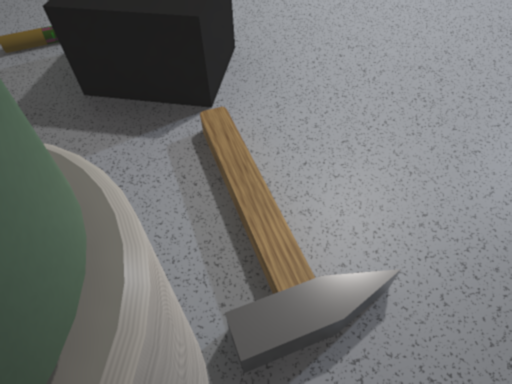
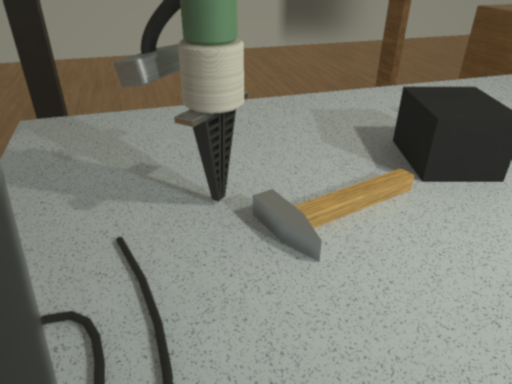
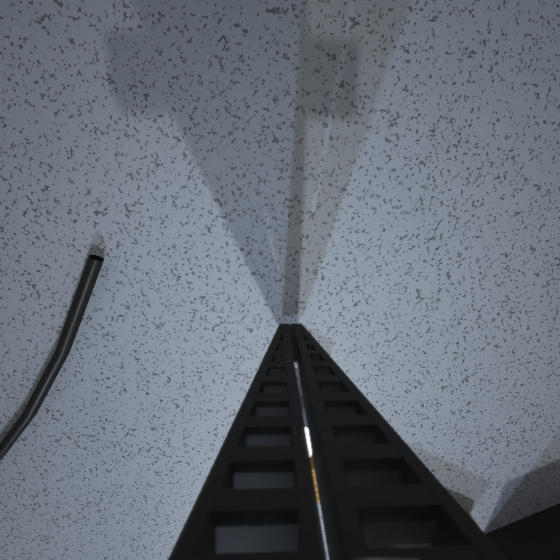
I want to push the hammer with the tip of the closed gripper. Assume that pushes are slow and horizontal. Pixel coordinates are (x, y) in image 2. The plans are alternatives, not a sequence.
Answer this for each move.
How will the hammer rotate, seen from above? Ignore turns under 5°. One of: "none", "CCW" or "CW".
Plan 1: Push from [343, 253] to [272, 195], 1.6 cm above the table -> CCW
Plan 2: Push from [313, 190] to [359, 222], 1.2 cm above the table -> CW
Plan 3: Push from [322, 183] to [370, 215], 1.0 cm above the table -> CW
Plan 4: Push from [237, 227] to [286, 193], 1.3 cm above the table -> CW
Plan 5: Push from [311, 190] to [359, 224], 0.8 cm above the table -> CW
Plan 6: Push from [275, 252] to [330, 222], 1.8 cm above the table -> CCW
